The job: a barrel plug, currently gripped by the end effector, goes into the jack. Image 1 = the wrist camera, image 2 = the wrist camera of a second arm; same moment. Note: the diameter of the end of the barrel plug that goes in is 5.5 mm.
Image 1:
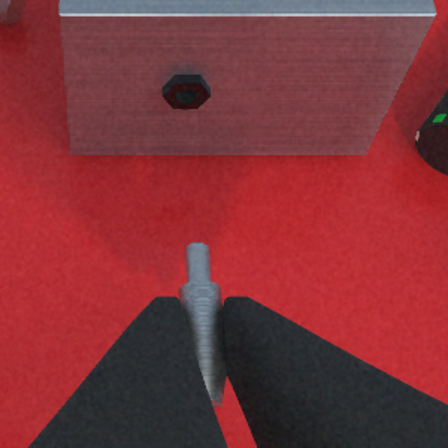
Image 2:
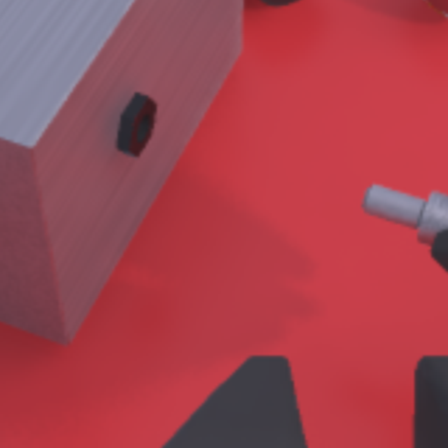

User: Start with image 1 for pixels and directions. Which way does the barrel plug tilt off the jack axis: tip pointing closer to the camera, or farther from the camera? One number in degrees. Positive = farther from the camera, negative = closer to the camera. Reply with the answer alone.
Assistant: 0
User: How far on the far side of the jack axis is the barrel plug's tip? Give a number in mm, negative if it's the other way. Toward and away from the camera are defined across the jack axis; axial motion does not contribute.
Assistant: -0.1
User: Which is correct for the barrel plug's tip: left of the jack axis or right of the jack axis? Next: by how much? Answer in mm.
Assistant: 0.0 mm
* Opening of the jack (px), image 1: (186, 96)
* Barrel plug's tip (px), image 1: (196, 245)
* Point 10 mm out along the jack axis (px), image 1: (188, 127)
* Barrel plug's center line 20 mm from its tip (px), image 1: (202, 327)
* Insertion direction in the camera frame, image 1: [0.00, -0.85, 0.52]
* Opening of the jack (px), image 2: (143, 127)
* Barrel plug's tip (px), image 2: (365, 197)
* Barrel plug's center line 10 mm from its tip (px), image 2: (419, 214)
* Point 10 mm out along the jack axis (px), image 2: (192, 143)
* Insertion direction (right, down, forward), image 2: [-0.92, -0.30, 0.27]
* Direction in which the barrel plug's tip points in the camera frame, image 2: [-0.92, -0.30, 0.27]
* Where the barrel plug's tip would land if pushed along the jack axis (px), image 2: (143, 127)
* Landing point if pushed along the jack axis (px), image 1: (186, 96)
